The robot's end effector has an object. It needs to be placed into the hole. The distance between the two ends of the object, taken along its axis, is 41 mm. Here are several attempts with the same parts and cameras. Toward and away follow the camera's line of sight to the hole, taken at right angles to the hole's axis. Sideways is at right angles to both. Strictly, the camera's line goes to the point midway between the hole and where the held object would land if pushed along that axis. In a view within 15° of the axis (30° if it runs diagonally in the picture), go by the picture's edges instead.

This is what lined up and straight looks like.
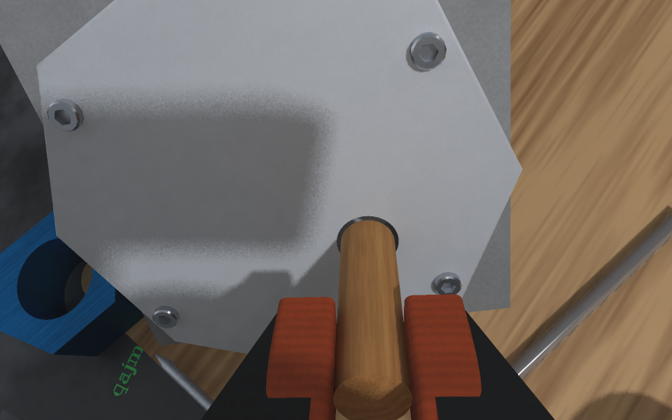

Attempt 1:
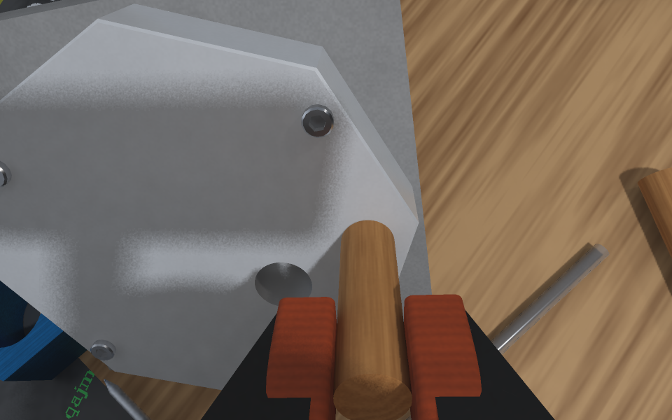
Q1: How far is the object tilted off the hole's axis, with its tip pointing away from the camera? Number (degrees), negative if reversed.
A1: 0.1
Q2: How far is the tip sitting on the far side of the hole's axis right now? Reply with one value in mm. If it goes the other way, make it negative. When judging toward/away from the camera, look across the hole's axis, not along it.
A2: -15.2
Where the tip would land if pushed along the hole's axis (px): (367, 242)
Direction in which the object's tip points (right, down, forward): [0.04, -0.53, 0.85]

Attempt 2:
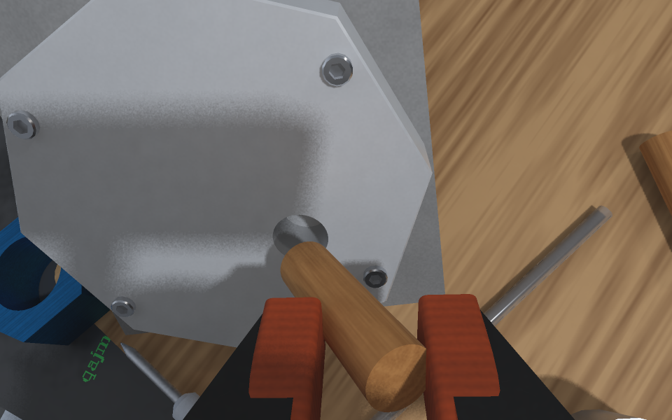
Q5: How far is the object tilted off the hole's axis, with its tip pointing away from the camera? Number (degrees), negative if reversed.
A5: 15.8
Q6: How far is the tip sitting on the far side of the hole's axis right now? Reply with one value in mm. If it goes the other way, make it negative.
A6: -1.8
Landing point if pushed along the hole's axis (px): (310, 233)
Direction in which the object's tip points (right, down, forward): [-0.40, -0.32, 0.86]

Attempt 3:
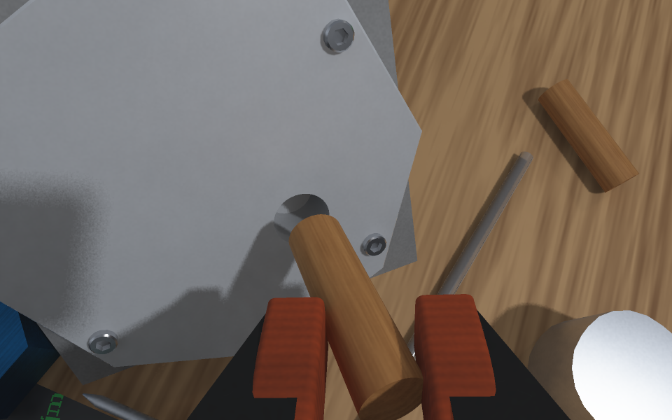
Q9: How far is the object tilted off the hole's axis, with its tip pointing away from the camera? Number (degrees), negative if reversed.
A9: -7.8
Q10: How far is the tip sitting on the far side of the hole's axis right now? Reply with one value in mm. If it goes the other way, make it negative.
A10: -2.6
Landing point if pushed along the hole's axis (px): (300, 209)
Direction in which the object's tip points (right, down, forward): [-0.33, -0.59, 0.74]

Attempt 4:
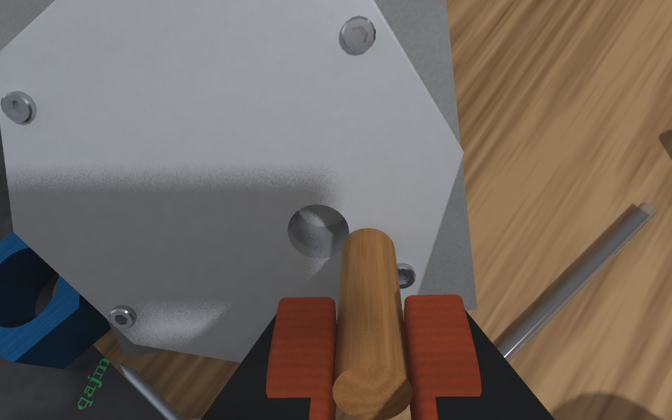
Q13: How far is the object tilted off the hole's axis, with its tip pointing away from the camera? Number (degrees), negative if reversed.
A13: 0.0
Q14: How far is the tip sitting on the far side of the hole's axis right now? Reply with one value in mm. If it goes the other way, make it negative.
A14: 3.6
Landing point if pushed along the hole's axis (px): (368, 249)
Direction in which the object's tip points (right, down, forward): [0.05, -0.44, 0.90]
